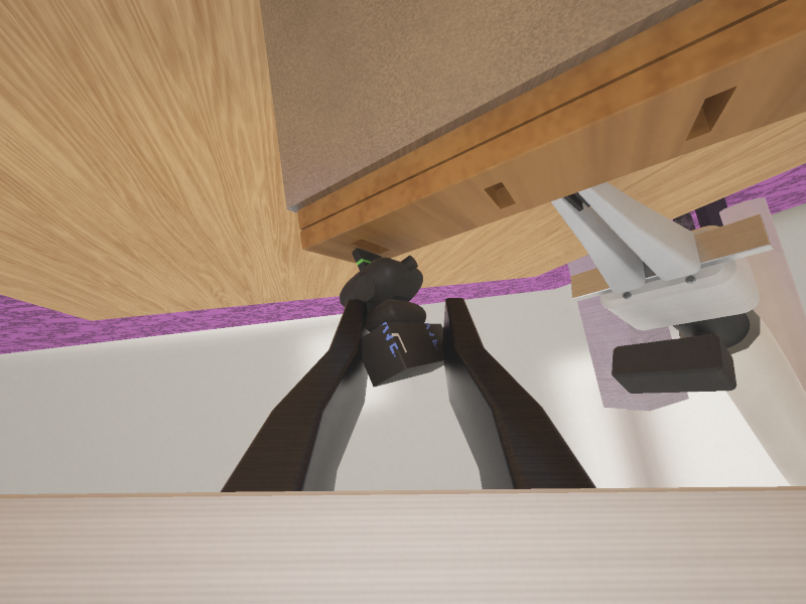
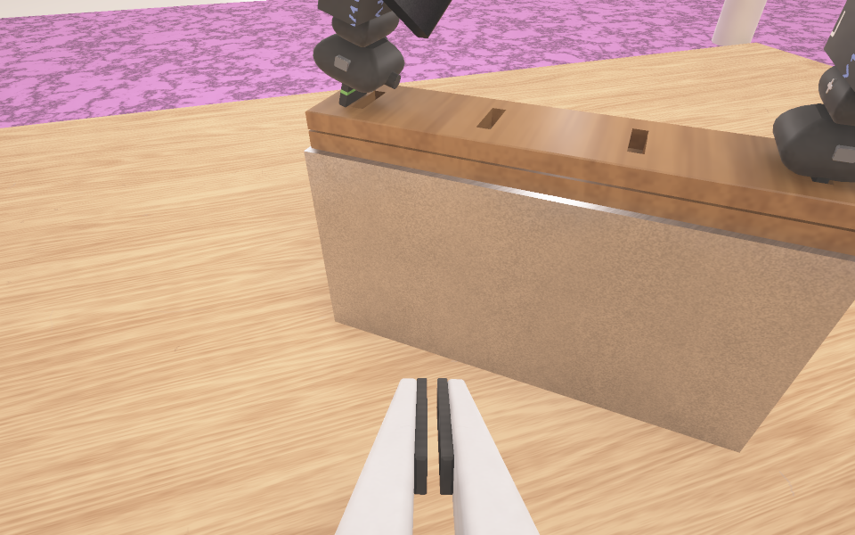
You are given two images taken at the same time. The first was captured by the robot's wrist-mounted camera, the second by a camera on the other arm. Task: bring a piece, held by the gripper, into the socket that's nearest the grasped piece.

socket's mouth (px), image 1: x=371, y=246
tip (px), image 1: x=367, y=254
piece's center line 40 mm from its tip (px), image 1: x=414, y=355
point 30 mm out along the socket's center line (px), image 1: x=385, y=333
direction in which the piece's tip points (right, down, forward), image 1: [-0.41, -0.87, 0.28]
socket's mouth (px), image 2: x=369, y=99
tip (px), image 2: x=353, y=99
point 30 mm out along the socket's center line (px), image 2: x=360, y=2
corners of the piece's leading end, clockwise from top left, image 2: x=339, y=104, x=360, y=91, x=366, y=94, x=345, y=107
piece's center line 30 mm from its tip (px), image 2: x=369, y=8
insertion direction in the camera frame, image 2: [0.01, 0.78, 0.63]
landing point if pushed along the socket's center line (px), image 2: x=353, y=100
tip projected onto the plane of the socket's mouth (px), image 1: x=366, y=252

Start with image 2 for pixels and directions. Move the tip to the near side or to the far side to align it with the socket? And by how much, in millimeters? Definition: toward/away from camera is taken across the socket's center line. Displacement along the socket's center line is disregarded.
0 mm

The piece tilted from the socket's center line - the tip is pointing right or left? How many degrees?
left, 15°

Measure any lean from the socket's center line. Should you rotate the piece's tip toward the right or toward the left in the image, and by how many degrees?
Toward the right, 15°

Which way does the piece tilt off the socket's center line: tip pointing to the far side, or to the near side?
far side

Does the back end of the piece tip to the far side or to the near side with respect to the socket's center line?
near side

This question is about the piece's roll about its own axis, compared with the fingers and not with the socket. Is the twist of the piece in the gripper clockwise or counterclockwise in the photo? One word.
counterclockwise

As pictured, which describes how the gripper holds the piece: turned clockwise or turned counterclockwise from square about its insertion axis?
It's held turned counterclockwise from square.

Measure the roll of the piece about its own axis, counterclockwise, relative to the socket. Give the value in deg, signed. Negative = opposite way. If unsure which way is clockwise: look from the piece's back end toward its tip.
-1

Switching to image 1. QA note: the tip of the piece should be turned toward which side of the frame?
Right

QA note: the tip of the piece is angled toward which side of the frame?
Left

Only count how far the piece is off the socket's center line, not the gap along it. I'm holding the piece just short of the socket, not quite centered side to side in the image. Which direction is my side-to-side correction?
Rightward.

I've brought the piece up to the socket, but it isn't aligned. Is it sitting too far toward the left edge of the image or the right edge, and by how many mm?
The left edge, 2 mm
